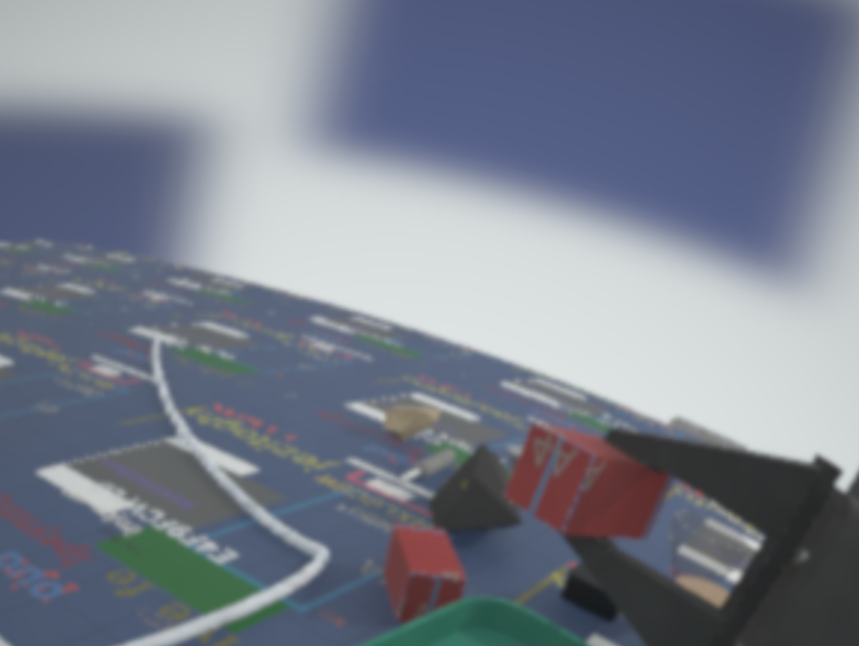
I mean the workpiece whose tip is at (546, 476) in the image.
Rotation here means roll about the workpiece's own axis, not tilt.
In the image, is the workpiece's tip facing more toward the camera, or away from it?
toward

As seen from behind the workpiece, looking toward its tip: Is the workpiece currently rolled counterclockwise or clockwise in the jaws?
clockwise

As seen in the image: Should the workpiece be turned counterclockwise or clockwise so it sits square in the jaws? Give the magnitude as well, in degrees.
clockwise, 5 degrees
